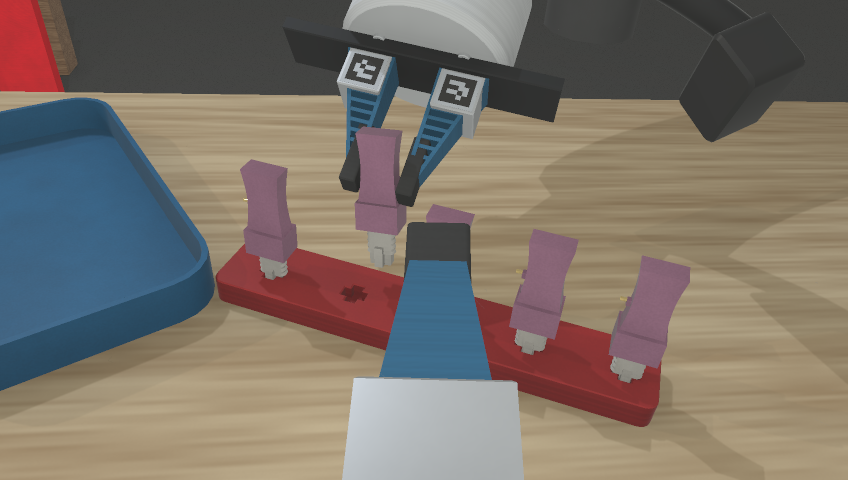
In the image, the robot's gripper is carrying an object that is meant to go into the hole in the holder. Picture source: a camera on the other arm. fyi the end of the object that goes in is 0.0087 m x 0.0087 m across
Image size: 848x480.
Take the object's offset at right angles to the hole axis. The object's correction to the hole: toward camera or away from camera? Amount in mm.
Toward camera, 6.6 mm.
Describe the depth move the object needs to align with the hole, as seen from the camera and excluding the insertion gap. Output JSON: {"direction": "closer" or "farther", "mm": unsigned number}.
{"direction": "closer", "mm": 6.6}
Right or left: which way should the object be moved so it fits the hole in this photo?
left
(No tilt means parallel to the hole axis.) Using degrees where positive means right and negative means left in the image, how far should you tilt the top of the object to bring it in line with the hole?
2°
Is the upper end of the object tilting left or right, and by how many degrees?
Left, 2 degrees
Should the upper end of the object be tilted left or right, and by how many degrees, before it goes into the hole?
Right, 2 degrees
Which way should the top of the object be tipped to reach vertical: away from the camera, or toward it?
toward
